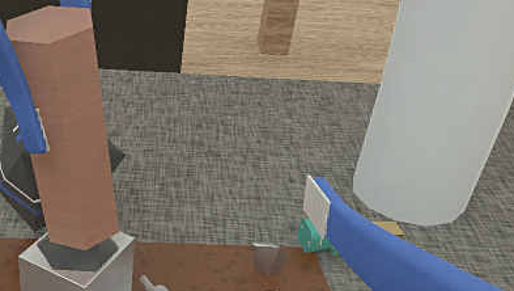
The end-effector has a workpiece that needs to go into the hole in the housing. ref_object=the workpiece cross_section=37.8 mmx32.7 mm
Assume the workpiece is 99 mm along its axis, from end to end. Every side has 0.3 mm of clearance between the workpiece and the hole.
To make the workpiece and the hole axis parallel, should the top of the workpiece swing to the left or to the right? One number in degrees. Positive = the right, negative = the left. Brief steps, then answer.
Tip at [83, 224]
50 mm back along its center line: [67, 134]
If it were straight, that would be at [83, 131]
The difference has a component of 16.0 px to the left
At about 2.33 px/mm, that's 16.0 / 2.33 = 6.9 mm
Its top leans asin(6.9 / 50) = 8° that way, so its tip points to the right
=> +8

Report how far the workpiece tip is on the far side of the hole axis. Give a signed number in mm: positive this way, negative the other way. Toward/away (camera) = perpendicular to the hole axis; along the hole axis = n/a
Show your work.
Tip at [83, 224], hole at [77, 246]
Gap along the axis ≈ 7.5 mm
Pushed straight in, it lands at [83, 236]
Its miss has a component of 9.7 px further from the camera
Scale that way ≈ 1.31 px/mm
Offset = 9.7 / 1.31 = 7.4 mm
=> +7.4

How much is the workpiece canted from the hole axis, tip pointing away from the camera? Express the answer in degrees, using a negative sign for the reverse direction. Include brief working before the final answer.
Tip at [83, 224]
50 mm back along its center line: [67, 134]
If it were straight, that would be at [83, 131]
The difference has a component of 2.1 px nearer to the camera
At about 1.14 px/mm, that's 2.1 / 1.14 = 1.8 mm
Its top leans asin(1.8 / 50) = 2° that way, so its tip points further from the camera
=> +2

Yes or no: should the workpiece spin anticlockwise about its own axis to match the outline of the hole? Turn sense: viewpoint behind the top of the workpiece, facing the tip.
Yes

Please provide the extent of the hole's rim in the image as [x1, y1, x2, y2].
[39, 224, 115, 270]

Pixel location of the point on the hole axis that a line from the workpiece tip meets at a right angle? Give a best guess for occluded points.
[77, 233]
